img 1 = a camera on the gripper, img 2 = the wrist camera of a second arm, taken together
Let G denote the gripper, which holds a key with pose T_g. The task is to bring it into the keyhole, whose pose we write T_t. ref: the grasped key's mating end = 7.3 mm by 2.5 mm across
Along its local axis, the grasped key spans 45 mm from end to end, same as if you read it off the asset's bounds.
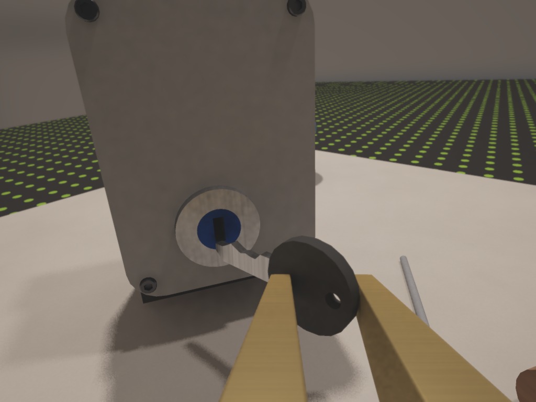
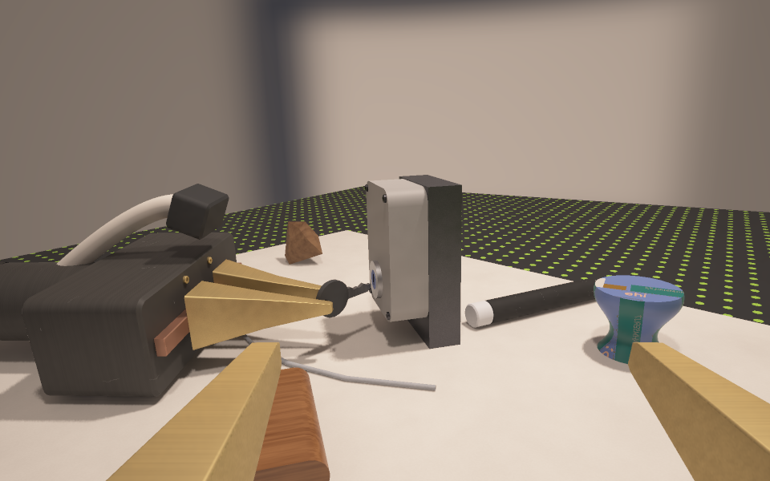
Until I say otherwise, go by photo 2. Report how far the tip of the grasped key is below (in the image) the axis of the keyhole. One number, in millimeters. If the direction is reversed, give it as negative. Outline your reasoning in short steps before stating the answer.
Tip at (369, 284), keyhole at (373, 279)
Gap along the axis ≈ 2.7 mm
Pushed straight in, it lands at (373, 284)
Its miss has a component of 4.8 px down in the image
Scale that way ≈ 1.48 px/mm
Offset = 4.8 / 1.48 = 3.2 mm
=> +3.2
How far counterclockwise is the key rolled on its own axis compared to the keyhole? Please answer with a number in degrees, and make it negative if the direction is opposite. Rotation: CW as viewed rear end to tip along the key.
-3
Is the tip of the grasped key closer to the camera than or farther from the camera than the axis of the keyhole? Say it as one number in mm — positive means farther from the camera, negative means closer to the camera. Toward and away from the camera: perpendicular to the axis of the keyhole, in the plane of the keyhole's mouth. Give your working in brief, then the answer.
Photo 2: tip at (369, 284), keyhole at (373, 279)
Photo 1: tip at (219, 245), keyhole at (219, 229)
Let g be the gap along the axis, d the offset away from photo 2's camera, and s the offset downward in photo 2
s ≈ 3.2 mm
In photo 2 it looks 3.1 mm out along the axis: 0.98 g + 0.2 d = 3.1
In photo 1 it looks -2.0 mm across the axis (right is positive): -1.0 d + 0.08 s = -2.0
Solving: g = 2.7 mm, d = 2.3 mm
=> +2.3
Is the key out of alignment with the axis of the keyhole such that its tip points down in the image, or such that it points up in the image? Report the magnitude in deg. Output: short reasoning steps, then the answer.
Tip at (369, 284)
30 mm back along its center line: (335, 297)
If it were straight, that would be at (325, 289)
The difference has a component of 8.3 px down in the image
At about 1.55 px/mm, that's 8.3 / 1.55 = 5.4 mm
Its rear end leans asin(5.4 / 30) = 10° that way, so its tip points up in the image
=> up, 10°
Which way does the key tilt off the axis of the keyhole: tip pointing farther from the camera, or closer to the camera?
farther
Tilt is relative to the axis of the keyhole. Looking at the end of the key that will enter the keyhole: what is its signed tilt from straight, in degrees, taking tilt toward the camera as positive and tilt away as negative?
-30°
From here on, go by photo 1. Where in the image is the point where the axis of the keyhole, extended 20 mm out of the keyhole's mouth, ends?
(234, 263)
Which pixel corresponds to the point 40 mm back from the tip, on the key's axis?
(337, 297)
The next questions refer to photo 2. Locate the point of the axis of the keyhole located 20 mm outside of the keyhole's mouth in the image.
(344, 282)
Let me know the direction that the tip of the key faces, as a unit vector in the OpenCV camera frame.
[0.70, -0.20, 0.69]
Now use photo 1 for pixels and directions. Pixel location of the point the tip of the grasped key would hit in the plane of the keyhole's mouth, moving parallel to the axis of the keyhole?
(217, 241)
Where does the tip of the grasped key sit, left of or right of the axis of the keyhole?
left
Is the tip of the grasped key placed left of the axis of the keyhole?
yes
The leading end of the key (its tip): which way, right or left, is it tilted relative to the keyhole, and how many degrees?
Left, 30°
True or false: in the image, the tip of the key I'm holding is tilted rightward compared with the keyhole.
False
